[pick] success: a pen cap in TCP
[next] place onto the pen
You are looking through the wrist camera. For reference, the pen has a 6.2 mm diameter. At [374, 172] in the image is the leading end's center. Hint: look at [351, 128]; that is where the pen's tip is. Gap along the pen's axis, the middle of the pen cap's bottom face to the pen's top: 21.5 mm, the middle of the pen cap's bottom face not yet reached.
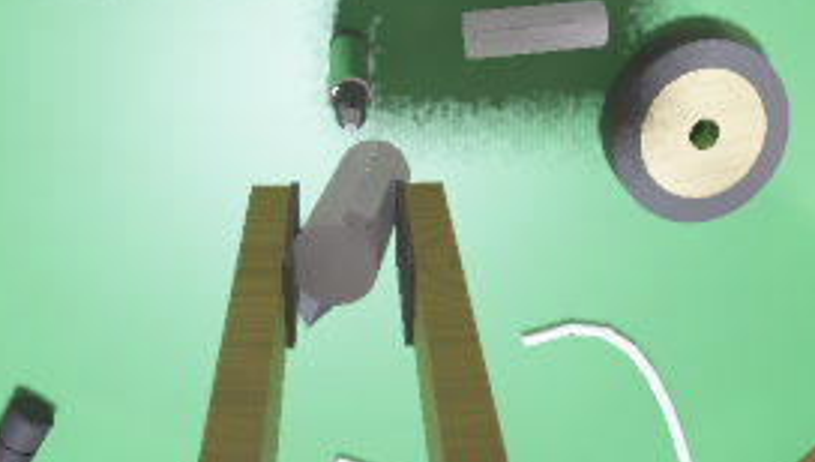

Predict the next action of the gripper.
Tilt the pen cap's rear end 10.7° right, pivoting on its leading end. Move the pen cap 3 mm left. Then guide it straight on.
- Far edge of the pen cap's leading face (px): [376, 206]
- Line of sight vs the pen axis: 17.8°
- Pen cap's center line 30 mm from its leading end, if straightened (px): [383, 261]
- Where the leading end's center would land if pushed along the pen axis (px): [370, 128]
